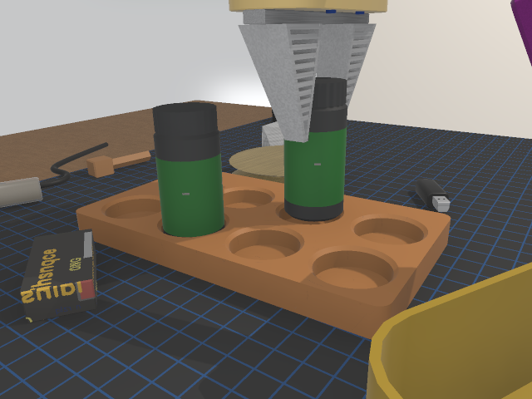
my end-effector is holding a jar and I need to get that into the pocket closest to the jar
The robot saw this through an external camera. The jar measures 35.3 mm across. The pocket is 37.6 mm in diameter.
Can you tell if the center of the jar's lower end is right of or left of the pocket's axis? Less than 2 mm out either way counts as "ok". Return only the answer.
Right
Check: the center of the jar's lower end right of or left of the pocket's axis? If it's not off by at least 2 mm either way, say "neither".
Right
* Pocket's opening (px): (309,210)
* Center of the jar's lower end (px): (313,211)
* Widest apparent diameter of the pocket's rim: 62 px
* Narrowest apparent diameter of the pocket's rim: 23 px
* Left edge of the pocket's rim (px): (278,210)
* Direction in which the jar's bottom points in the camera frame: [0.02, 0.94, 0.34]
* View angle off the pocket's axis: 68°
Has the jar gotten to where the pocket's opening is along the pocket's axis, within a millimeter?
Yes
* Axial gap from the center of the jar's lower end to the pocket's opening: 0.01 cm
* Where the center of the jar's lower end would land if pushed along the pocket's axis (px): (313,211)
